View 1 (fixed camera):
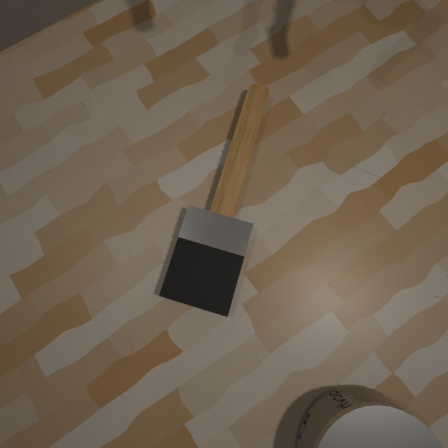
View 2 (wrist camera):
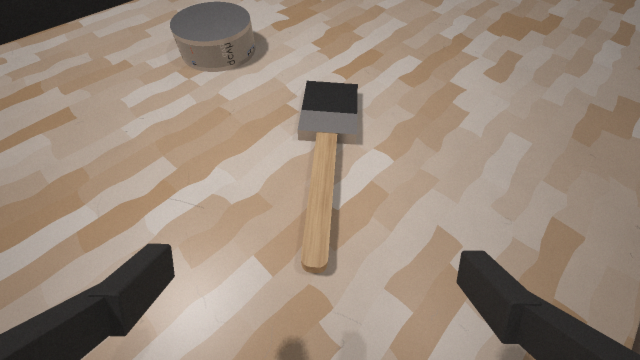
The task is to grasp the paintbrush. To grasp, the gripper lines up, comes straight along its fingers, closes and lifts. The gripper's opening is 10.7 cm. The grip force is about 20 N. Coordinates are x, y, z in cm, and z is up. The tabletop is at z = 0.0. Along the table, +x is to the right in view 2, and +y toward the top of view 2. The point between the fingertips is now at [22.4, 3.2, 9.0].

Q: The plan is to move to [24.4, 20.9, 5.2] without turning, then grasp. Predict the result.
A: The fingers miss it, and close on air.
